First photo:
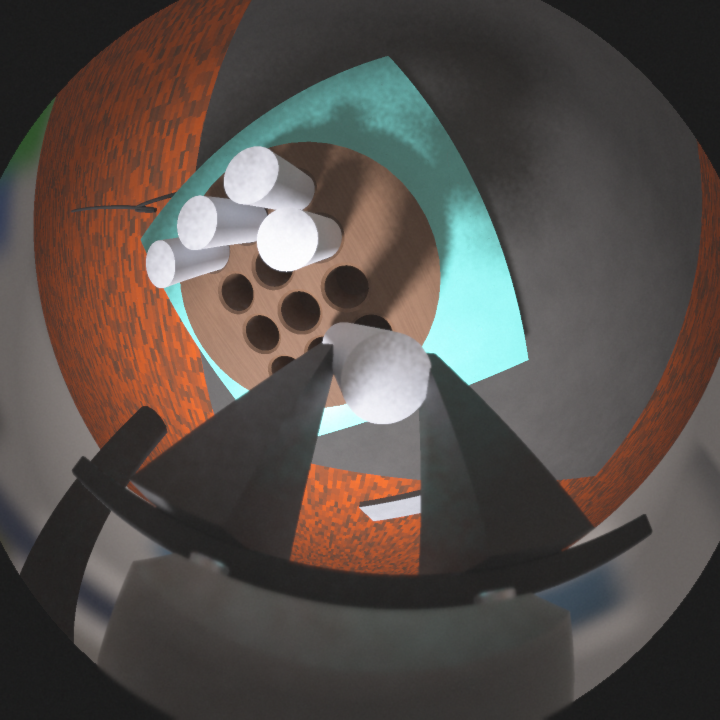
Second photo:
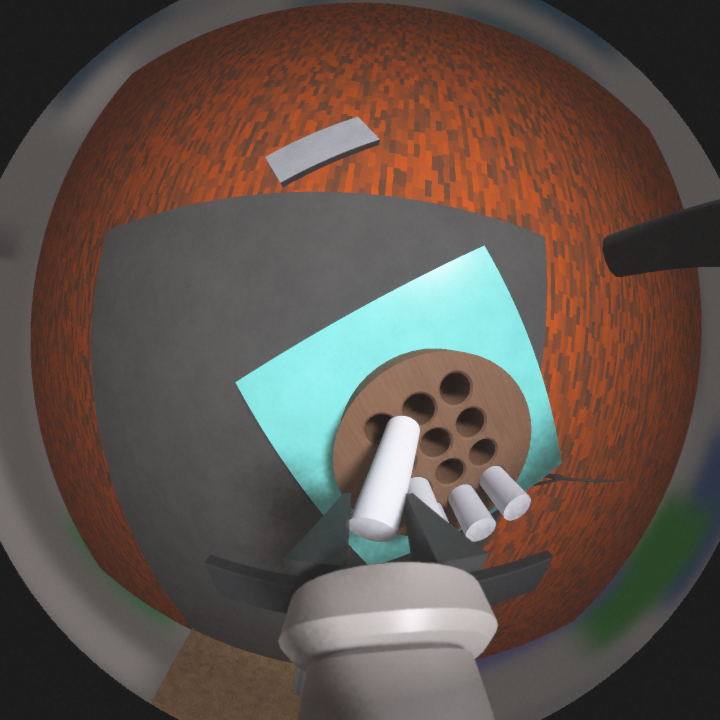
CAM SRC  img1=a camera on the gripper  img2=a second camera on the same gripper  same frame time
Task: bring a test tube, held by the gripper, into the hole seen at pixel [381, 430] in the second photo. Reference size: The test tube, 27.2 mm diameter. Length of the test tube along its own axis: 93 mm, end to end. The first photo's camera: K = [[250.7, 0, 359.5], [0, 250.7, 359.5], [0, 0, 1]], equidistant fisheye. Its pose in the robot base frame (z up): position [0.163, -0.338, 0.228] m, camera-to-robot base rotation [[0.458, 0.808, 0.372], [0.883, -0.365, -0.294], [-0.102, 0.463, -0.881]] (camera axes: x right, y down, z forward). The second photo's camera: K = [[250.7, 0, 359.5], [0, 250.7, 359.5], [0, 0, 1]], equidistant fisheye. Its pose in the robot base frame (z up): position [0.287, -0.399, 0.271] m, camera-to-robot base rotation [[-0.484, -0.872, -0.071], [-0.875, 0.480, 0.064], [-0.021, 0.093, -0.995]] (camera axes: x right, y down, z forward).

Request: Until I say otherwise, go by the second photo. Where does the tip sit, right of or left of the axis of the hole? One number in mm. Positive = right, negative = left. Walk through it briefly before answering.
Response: Tip at (403, 428), hole at (381, 430)
Gap along the axis ≈ 6.2 mm
Pushed straight in, it lands at (402, 426)
Its miss has a component of 21.5 px right
Scale that way ≈ 1.21 px/mm
Offset = 21.5 / 1.21 = 17.8 mm
Final answer: 17.8
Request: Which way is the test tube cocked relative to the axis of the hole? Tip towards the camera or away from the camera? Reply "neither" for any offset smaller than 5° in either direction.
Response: towards
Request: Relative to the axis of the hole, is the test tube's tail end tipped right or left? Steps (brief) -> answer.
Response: Tip at (403, 428)
50 mm back along its center line: (389, 474)
If it were straight, that would be at (414, 457)
The difference has a component of 28.4 px left
At about 1.58 px/mm, that's 28.4 / 1.58 = 18.0 mm
Its tail end leans asin(18.0 / 50) = 21° that way, so its tip points right
Final answer: left
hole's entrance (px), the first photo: (371, 335)
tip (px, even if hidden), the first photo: (343, 343)
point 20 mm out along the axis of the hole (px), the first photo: (369, 348)
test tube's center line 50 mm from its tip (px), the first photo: (358, 355)
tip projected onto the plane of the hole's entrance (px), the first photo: (345, 339)
